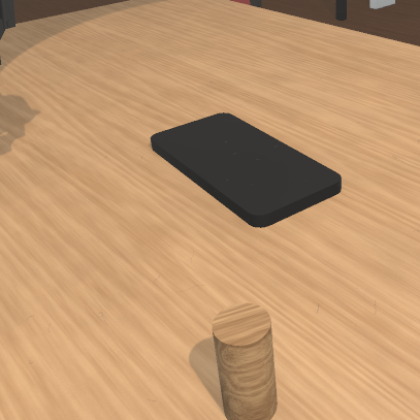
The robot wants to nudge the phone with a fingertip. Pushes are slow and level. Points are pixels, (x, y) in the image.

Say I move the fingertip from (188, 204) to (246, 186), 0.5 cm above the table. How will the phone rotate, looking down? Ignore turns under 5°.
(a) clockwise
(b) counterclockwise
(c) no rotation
b
